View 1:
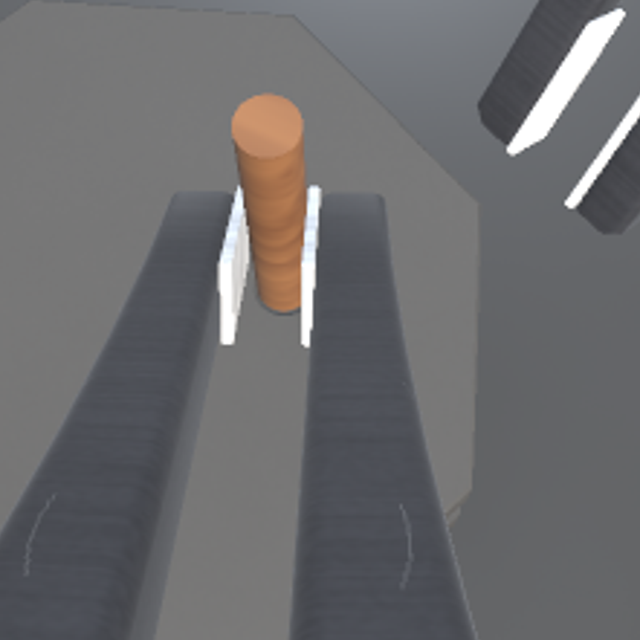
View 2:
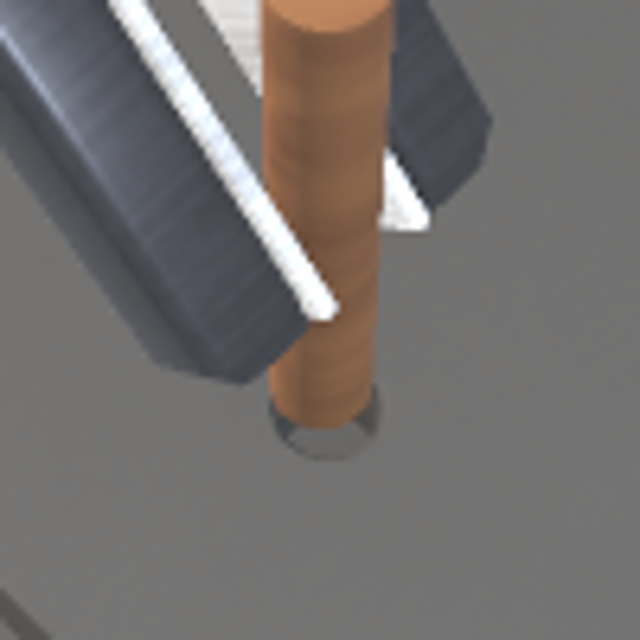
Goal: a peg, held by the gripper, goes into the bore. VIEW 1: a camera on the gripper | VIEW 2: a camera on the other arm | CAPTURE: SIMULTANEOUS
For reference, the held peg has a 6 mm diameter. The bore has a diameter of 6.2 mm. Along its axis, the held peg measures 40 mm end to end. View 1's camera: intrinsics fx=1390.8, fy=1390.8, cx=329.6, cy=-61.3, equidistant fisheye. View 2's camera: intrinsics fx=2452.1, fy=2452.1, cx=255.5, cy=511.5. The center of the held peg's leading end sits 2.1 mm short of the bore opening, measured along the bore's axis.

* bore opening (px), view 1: (284, 285)
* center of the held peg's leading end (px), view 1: (284, 285)
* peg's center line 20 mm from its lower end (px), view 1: (276, 215)
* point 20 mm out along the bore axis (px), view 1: (276, 220)
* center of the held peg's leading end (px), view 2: (321, 383)
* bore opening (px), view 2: (330, 406)
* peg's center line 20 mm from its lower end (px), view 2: (323, 206)
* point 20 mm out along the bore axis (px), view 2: (329, 230)
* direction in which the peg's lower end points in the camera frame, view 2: [0.02, 0.40, 0.92]
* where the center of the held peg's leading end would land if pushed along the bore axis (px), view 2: (321, 399)
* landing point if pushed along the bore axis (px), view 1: (285, 291)
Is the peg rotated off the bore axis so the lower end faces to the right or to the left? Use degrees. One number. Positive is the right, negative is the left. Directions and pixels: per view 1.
-0.3
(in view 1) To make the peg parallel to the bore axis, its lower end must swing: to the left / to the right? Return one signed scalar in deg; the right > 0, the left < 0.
0.3
